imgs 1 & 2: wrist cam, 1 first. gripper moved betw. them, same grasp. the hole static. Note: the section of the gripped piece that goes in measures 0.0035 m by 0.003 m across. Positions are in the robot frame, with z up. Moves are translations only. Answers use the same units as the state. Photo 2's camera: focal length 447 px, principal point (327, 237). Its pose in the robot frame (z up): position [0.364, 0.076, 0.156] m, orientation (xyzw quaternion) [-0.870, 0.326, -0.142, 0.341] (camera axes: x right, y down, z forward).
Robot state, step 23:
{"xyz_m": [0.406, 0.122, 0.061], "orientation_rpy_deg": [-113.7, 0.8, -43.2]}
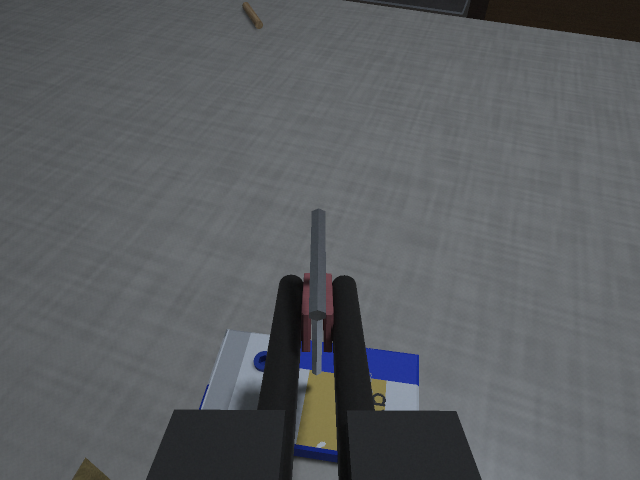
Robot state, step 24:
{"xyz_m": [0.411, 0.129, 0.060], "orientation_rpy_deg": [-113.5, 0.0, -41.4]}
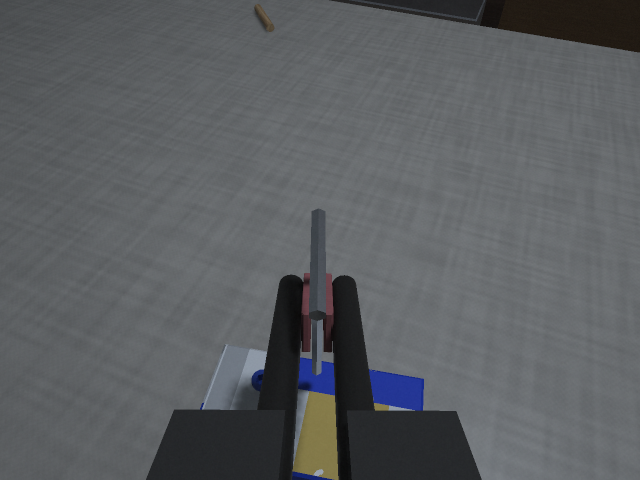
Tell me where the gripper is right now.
[0.411, 0.129, 0.060]
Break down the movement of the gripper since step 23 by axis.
[0.005, 0.007, -0.001]
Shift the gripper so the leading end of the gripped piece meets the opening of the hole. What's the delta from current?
[-0.013, 0.013, -0.009]
